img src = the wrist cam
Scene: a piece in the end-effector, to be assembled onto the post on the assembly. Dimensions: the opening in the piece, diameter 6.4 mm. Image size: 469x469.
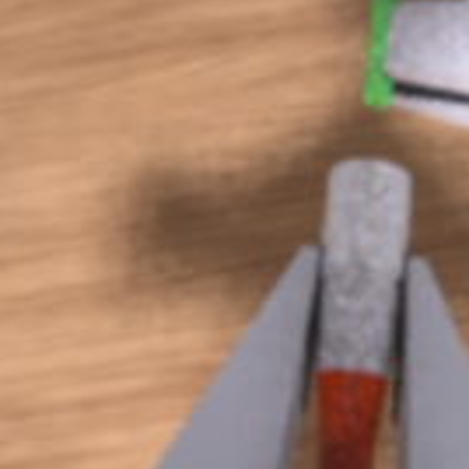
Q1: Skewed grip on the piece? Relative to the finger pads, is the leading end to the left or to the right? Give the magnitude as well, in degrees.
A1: 0.0°
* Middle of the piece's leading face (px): (370, 177)
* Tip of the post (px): (377, 99)
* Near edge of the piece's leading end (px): (372, 159)
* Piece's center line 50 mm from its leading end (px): (346, 437)
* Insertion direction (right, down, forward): [0.12, -0.86, 0.49]
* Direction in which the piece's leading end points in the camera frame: [0.12, -0.86, 0.49]
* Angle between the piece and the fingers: 38.9°
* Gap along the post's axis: 18.3 mm
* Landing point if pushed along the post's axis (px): (377, 99)
